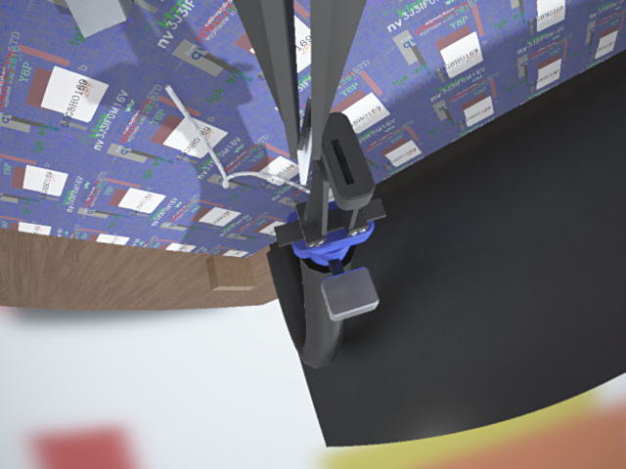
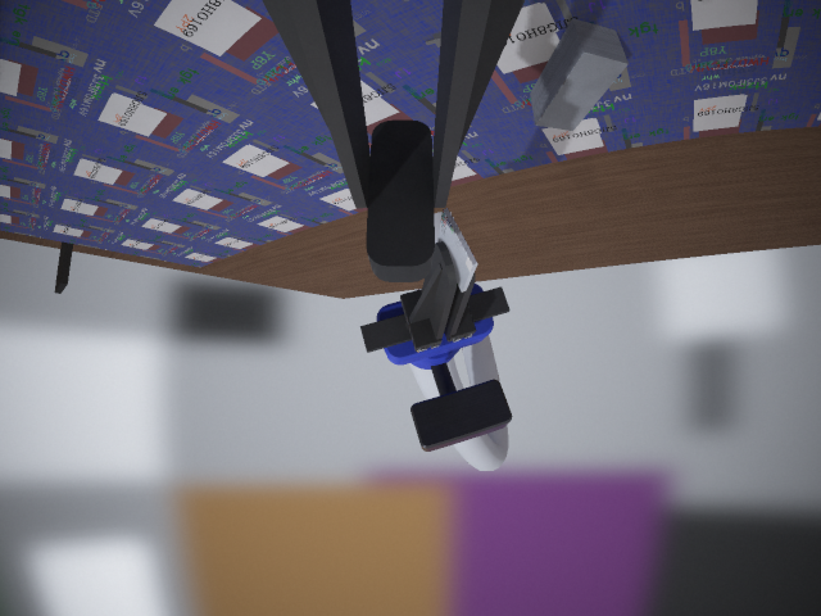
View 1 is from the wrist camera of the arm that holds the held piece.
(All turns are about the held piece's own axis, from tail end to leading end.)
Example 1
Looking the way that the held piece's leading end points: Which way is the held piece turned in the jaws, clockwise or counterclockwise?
Clockwise
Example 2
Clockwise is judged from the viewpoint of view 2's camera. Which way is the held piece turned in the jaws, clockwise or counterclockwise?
Counterclockwise
